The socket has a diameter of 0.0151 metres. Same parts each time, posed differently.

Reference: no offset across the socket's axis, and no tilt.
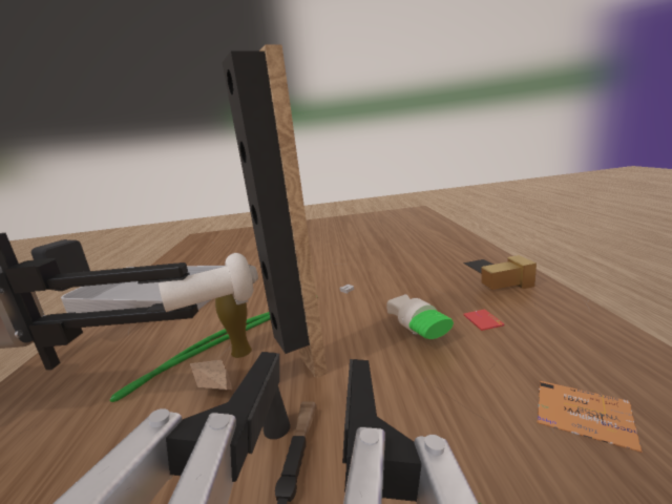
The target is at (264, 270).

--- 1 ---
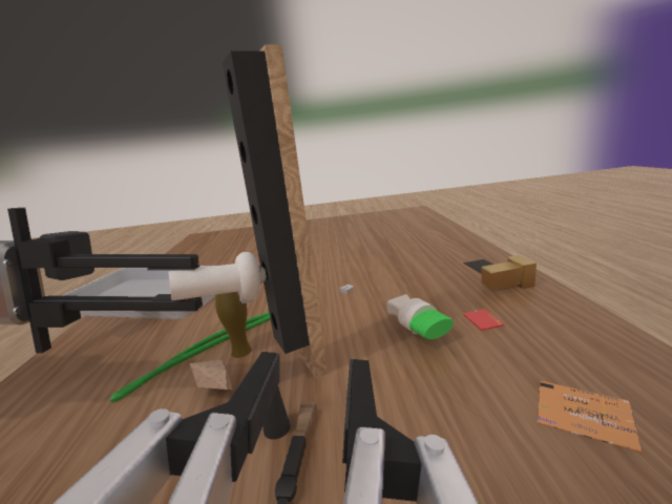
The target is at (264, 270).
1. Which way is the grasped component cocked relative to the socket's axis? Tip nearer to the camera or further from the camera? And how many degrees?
further, 2°
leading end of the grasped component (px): (264, 274)
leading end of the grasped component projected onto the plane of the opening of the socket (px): (265, 273)

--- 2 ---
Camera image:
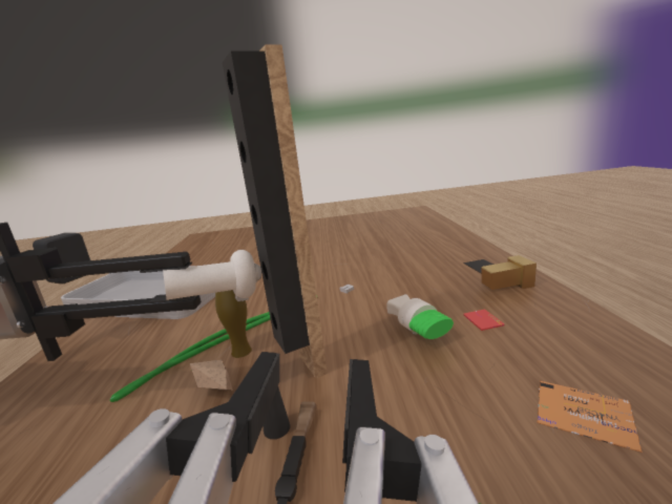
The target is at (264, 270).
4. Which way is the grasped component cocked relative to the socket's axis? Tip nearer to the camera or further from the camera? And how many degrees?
further, 3°
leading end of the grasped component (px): (259, 271)
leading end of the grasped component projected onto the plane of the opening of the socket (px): (264, 270)

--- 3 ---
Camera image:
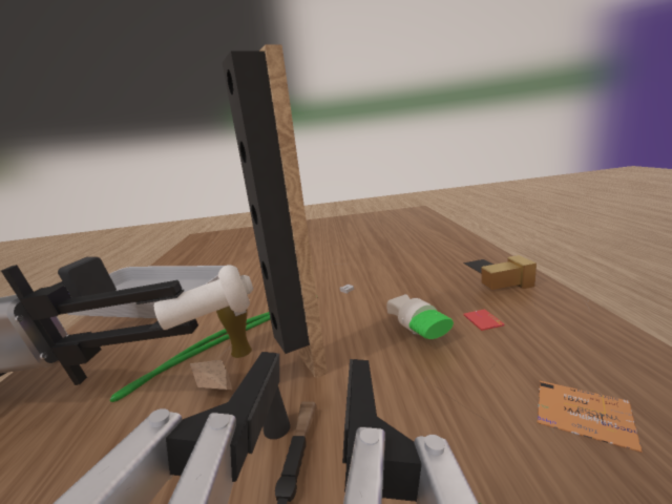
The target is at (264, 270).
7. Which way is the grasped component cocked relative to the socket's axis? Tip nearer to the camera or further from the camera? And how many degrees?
nearer, 8°
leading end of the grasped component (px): (251, 282)
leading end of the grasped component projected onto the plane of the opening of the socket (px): (267, 278)

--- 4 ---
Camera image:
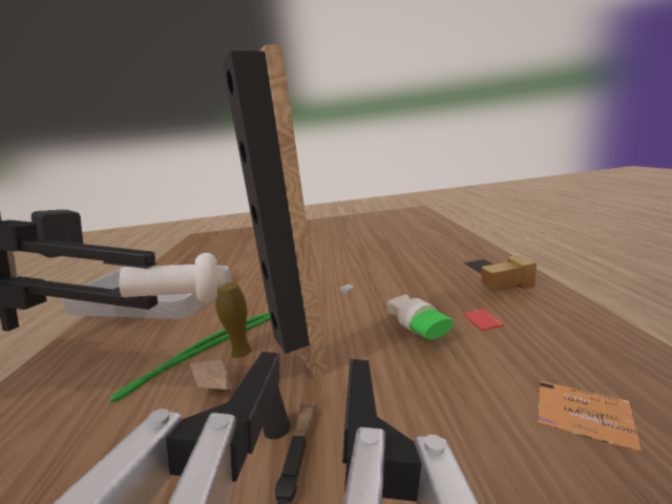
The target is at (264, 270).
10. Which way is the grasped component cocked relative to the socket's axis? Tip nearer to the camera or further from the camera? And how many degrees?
nearer, 3°
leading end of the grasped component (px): (225, 277)
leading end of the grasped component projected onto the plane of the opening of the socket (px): (263, 267)

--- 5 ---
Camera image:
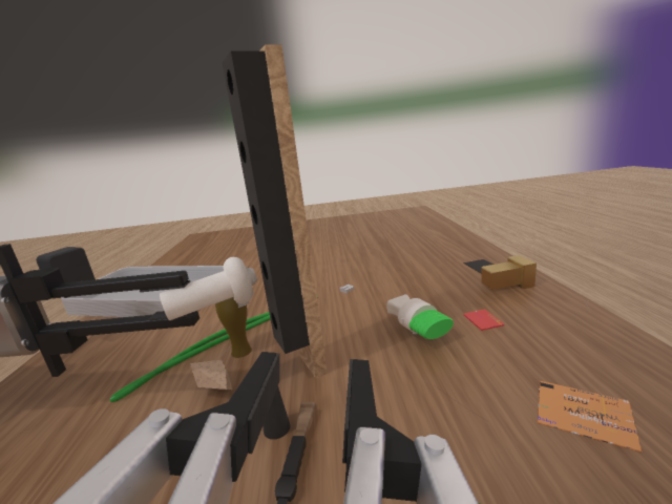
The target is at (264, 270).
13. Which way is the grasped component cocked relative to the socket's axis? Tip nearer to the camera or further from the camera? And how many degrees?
nearer, 2°
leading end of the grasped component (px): (254, 274)
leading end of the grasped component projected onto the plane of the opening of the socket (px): (264, 272)

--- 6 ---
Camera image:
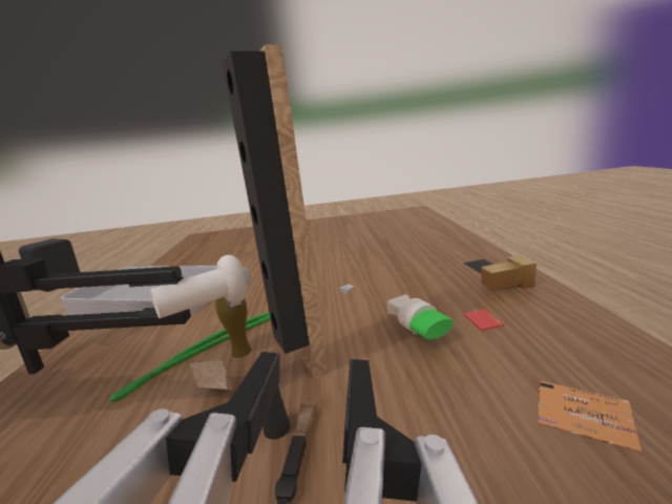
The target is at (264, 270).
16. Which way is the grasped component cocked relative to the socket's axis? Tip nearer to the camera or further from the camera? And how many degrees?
further, 9°
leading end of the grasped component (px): (248, 274)
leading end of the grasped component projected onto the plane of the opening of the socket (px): (264, 269)

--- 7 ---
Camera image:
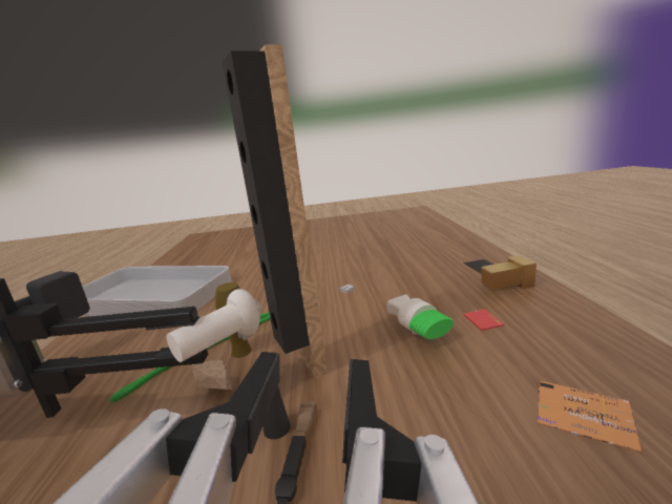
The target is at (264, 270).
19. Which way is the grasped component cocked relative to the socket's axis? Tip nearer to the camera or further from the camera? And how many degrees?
further, 19°
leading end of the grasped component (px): (257, 305)
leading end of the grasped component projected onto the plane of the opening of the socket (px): (271, 301)
